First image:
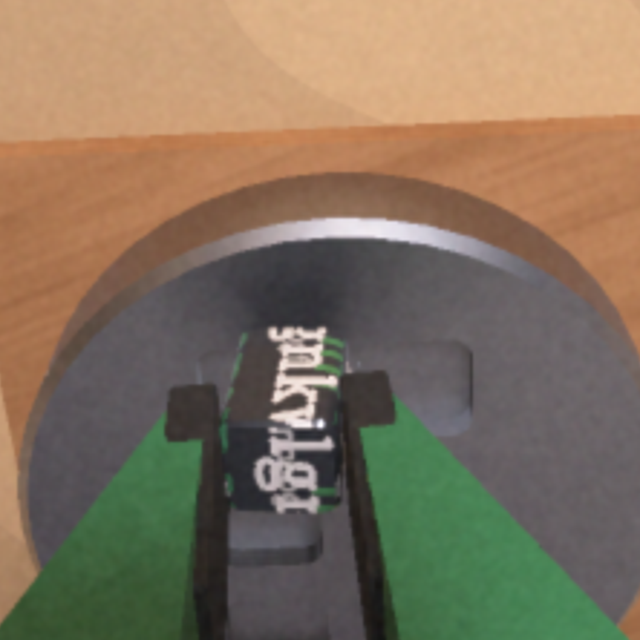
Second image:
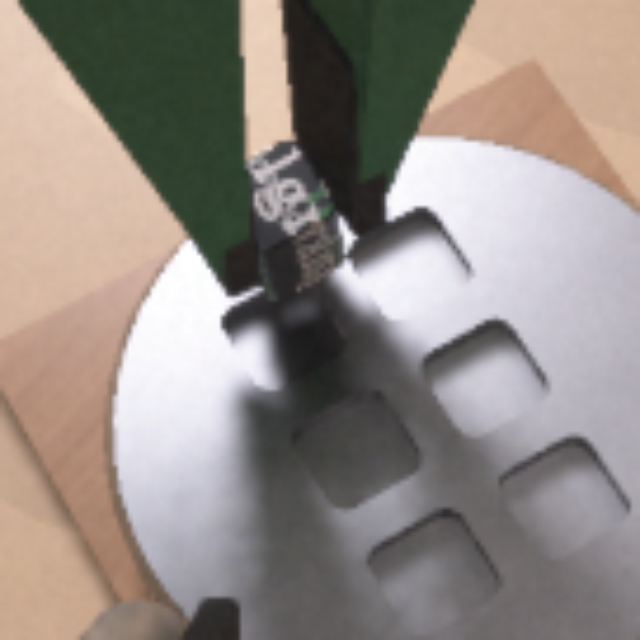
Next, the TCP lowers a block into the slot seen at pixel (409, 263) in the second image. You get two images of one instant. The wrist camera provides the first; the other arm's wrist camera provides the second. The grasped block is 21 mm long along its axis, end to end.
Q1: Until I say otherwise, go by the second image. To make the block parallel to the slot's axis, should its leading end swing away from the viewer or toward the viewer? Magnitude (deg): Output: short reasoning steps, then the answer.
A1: If it were straight, the block would be seen about 27° from end-on
It's seen about 22° from end-on
Its rear end leans 27 - 22 = 5° toward the viewer, so its leading end points away from the viewer
=> toward, 5°
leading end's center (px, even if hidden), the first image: [297, 370]
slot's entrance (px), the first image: [416, 390]
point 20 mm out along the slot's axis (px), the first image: [424, 473]
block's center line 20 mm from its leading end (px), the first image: [280, 466]
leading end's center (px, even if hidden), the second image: [289, 248]
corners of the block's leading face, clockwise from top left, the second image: [232, 235], [305, 193], [348, 260], [274, 303]
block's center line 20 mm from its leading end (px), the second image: [274, 198]
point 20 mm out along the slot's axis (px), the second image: [406, 203]
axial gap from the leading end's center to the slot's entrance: 7.4 mm
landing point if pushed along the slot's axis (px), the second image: [293, 269]
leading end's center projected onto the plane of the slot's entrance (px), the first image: [298, 343]
